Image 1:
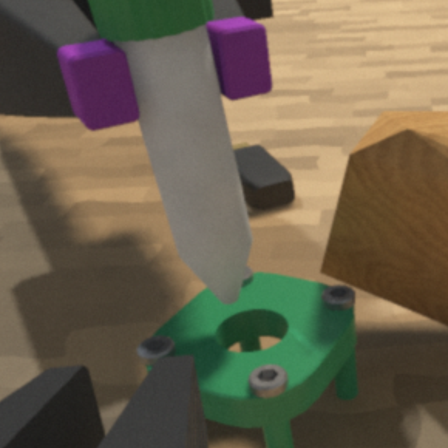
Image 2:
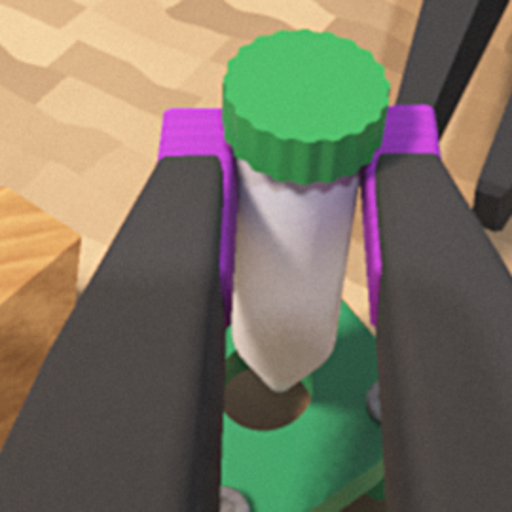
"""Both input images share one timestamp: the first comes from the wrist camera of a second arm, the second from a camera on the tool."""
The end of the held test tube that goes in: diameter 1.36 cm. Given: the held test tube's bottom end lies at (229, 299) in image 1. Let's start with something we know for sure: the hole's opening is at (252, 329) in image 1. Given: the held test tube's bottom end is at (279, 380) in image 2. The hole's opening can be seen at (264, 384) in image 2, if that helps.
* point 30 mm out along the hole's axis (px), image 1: (225, 187)
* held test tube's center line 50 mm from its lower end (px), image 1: (157, 24)
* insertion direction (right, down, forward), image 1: [0.06, 0.81, 0.58]
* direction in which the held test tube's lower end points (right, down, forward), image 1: [0.10, 0.78, 0.61]
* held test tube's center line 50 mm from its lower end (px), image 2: (302, 124)
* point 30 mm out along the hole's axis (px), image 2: (260, 259)
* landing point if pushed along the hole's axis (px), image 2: (279, 403)
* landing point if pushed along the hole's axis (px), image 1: (235, 326)

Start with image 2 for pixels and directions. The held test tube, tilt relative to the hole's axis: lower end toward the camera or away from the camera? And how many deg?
toward, 1°

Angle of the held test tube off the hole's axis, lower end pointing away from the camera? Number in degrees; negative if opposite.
-1

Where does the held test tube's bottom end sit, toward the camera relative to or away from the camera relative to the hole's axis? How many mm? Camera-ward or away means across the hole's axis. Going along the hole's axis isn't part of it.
toward, 3 mm

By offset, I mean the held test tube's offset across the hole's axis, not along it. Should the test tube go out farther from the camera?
Yes

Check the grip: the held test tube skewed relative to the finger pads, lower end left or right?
left

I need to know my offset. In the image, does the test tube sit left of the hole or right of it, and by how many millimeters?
Right of it, 2 mm

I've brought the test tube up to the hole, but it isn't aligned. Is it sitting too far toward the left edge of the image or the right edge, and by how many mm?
The right edge, 2 mm

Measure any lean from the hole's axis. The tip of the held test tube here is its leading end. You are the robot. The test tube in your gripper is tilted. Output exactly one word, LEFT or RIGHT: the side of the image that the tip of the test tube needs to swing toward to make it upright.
RIGHT

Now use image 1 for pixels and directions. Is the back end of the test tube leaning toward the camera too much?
Yes
